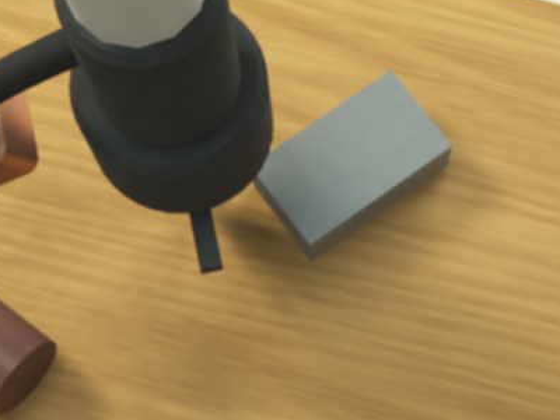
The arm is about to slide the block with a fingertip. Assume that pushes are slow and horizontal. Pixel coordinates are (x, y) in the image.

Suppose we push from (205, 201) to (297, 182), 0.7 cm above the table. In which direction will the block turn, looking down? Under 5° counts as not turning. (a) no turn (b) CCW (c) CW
a
